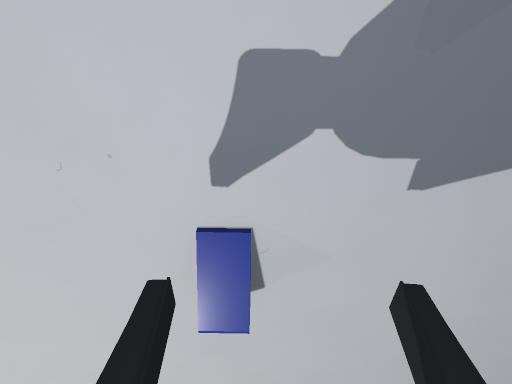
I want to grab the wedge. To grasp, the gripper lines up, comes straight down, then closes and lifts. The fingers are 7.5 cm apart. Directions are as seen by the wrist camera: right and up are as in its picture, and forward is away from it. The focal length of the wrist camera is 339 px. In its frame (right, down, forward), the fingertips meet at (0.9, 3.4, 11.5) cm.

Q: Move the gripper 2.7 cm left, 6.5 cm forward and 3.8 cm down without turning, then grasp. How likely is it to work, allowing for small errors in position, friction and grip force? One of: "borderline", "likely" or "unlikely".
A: likely

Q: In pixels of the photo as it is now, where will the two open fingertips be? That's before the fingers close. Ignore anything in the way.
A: (152, 326) and (293, 329)

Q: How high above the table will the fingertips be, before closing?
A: 2.3 cm
